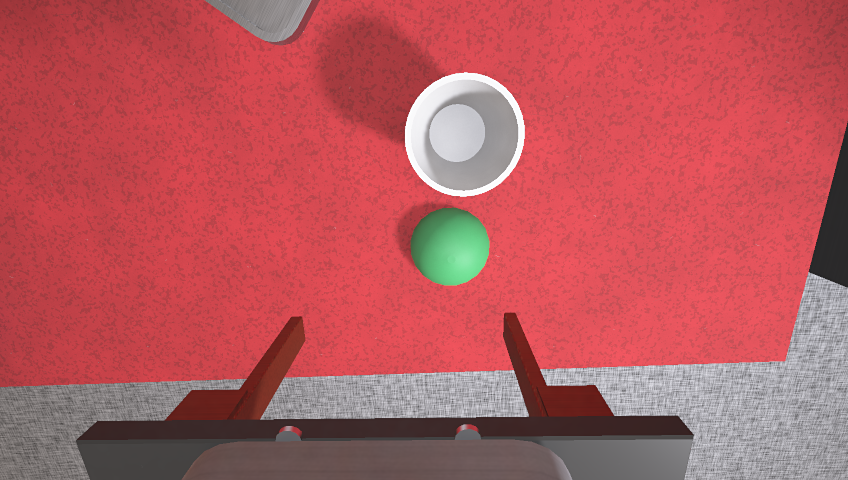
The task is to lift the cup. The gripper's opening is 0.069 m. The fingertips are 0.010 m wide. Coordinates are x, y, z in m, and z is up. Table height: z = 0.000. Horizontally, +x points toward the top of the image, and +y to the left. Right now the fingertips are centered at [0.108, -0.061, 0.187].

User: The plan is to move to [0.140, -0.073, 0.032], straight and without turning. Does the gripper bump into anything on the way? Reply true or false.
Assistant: true

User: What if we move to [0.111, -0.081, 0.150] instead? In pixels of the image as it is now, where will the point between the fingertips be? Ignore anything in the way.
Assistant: [454, 274]

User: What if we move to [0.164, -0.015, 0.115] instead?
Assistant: [316, 146]
